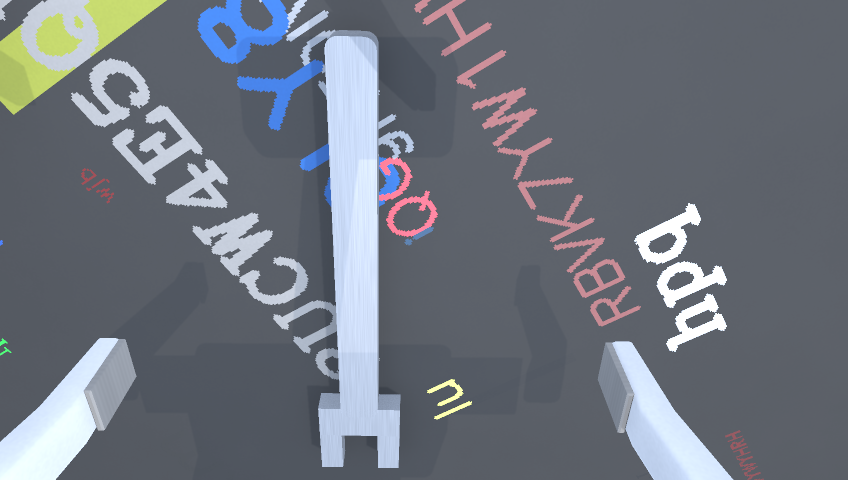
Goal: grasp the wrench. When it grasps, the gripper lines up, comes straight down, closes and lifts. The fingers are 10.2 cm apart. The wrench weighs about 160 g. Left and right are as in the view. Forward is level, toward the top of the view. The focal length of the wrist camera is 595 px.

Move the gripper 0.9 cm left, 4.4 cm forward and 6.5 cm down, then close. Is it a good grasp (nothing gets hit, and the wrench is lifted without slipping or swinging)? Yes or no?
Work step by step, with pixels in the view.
Open fingertips: [157, 78] and [527, 83]
Their height above the table: 0.5 cm
Way in: clear.
The fingers overlap it by 0.3 cm from their tips.
Width at the pads: 1.3 cm
Once gripped, the pads press on it head-on.
Weight: about 160 g
Center of mass: [357, 308], 7.8 cm horizontally from the middle of where it's gripped
The pads can hold that.
Answer: Yes

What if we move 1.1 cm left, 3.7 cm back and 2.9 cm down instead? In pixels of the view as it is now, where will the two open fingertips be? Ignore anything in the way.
[167, 388] and [518, 390]

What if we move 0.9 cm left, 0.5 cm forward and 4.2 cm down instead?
[158, 241] and [531, 245]

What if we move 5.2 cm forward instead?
[59, 126] and [644, 133]

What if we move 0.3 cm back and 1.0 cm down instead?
[152, 340] and [587, 343]

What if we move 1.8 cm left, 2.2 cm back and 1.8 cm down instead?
[113, 376] and [502, 378]

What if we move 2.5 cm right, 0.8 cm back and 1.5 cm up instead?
[233, 438] and [737, 440]

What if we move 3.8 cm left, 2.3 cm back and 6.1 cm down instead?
[110, 288] and [424, 291]
